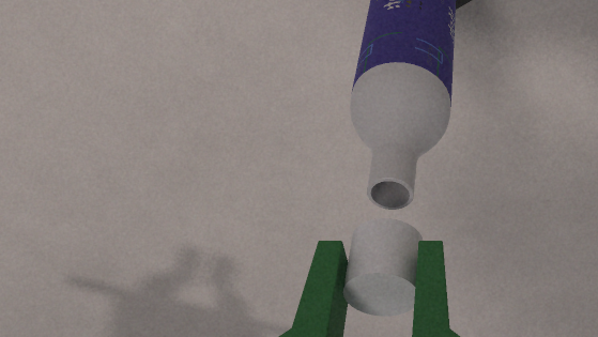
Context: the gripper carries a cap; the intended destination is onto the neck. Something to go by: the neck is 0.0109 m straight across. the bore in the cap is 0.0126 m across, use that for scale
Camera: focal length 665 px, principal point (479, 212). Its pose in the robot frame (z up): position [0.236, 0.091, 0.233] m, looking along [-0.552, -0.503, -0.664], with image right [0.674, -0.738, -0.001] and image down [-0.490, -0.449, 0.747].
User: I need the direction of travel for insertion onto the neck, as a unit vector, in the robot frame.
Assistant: [0.00, 0.00, -1.00]

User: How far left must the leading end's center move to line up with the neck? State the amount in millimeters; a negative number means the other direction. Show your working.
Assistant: Leading end at (387, 240), neck at (390, 194)
Gap along the axis ≈ 11.2 mm
Pushed straight on, it lands at (392, 203)
Its miss has a component of 3.2 px right
Scale that way ≈ 4.32 px/mm
Offset = 3.2 / 4.32 = 0.7 mm
Final answer: 0.7

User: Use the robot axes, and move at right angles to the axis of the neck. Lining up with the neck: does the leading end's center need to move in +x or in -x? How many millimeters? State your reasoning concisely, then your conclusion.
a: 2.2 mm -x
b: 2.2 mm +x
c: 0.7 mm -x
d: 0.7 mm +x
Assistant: Move right ≈ -0.7 mm, along [0.53, -0.85, 0.00]
Move away from the camera ≈ -3.0 mm, along [-0.85, -0.53, 0.00]
x: -0.7 × 0.53 + -3.0 × -0.85 = 2.2 mm
Final answer: b

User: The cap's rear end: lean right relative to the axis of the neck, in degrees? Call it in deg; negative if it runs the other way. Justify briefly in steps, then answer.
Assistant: Leading end at (387, 240)
10 mm back along its center line: (383, 276)
If it were straight, that would be at (383, 276)
The difference has a component of 0.0 px right
At about 4.71 px/mm, that's 0.0 / 4.71 = 0.0 mm
Its rear end leans asin(0.0 / 10) = 0° that way
Final answer: 0

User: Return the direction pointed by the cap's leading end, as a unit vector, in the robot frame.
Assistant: [0.00, 0.00, -1.00]

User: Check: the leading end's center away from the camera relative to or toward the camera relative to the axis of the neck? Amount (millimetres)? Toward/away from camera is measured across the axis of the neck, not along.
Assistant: Away, 3.0 mm

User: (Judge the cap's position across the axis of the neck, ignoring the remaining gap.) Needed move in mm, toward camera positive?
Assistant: 3.0 mm

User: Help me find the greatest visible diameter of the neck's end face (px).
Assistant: 47 px

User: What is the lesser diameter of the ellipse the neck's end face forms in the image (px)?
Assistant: 32 px

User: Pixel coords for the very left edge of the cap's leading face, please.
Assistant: (352, 236)

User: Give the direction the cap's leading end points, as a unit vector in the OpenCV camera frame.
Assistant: [0.00, -0.75, 0.66]
